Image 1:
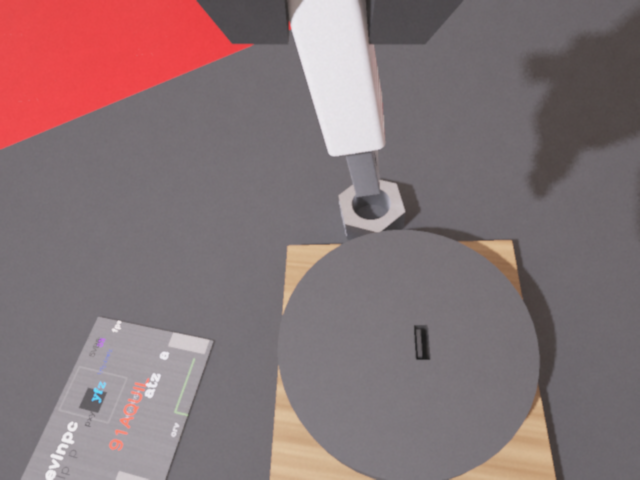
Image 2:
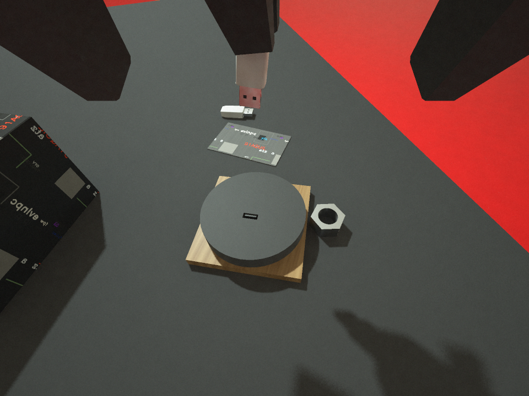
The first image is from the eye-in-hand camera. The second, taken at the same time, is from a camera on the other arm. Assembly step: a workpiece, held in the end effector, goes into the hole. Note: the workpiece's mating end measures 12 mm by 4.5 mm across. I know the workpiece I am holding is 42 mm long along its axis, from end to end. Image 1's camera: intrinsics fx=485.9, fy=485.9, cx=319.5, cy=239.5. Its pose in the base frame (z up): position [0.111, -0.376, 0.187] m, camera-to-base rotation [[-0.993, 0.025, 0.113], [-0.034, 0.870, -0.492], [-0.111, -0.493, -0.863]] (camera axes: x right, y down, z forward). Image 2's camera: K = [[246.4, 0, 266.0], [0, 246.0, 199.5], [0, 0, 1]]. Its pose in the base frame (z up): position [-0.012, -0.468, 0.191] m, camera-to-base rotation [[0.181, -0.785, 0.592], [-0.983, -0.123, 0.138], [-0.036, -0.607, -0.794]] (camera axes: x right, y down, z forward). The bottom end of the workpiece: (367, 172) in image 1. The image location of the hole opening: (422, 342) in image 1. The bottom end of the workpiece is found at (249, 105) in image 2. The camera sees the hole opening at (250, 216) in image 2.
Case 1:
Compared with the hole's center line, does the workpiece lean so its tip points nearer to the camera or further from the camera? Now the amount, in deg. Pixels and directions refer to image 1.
5.7° nearer
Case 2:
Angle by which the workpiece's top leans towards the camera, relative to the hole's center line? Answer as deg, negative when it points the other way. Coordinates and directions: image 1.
-5.7
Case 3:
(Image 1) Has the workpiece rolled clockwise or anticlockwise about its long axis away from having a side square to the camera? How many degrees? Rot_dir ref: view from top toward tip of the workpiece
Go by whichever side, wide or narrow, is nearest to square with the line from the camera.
7.2° clockwise
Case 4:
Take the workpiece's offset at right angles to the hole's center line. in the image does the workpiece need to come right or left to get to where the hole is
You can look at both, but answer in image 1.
right
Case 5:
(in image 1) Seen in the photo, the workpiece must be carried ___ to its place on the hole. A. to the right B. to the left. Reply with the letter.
A
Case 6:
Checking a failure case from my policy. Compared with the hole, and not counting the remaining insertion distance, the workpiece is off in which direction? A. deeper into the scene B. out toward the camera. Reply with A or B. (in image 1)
A
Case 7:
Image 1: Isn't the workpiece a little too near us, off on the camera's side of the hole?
No
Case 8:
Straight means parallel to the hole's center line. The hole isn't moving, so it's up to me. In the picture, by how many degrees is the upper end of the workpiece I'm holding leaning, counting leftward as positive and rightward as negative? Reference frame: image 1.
8.0°
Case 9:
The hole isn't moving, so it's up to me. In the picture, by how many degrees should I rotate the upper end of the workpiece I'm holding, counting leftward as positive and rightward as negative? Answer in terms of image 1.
-8.0°
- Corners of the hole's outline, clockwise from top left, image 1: (413, 324), (427, 324), (430, 360), (415, 360)
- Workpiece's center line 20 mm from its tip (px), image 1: (347, 85)
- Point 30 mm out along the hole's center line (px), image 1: (429, 309)
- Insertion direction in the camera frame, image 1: [0.11, 0.49, 0.86]
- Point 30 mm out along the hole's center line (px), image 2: (246, 193)
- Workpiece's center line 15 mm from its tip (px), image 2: (251, 78)
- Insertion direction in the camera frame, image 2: [0.04, 0.61, 0.79]
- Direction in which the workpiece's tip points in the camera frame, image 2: [-0.10, 0.68, 0.72]
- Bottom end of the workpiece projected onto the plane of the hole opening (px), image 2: (259, 201)
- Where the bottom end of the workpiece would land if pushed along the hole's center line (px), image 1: (374, 330)
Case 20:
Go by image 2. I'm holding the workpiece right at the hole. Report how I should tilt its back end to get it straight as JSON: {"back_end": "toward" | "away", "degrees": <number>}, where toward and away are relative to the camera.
{"back_end": "toward", "degrees": 4.9}
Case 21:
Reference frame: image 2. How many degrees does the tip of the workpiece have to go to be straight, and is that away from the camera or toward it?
4.9°, away from the camera
